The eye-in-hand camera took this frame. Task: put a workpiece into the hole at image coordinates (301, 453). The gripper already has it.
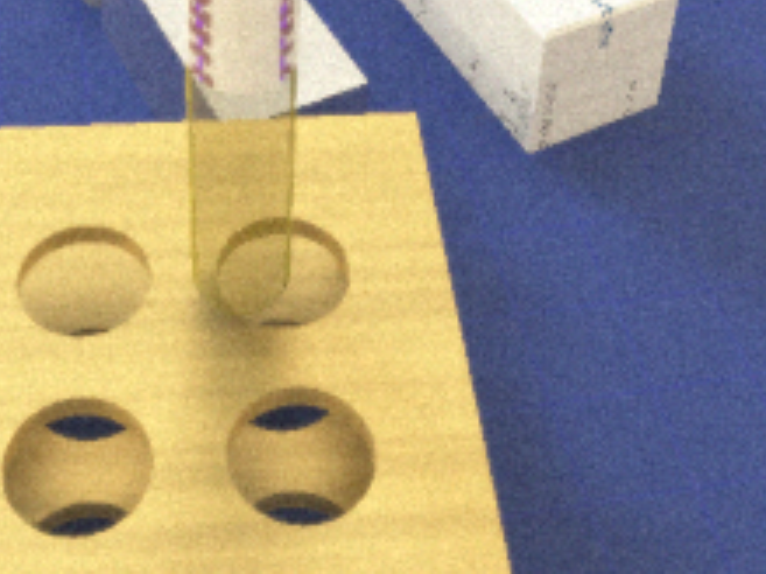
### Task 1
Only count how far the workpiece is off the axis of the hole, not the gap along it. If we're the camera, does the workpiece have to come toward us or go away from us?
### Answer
toward us
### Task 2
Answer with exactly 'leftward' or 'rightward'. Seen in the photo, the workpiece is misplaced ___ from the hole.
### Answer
leftward
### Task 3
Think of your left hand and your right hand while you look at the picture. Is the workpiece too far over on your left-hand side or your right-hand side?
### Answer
It's too far over on the left-hand side.
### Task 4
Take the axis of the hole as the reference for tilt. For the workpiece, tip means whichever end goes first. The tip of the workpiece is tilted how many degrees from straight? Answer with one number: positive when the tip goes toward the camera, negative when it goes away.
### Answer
-5.4°
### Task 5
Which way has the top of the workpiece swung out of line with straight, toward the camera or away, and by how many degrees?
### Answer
Toward the camera, 5.4°
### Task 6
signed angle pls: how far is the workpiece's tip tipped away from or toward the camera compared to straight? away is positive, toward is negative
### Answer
+5.4°
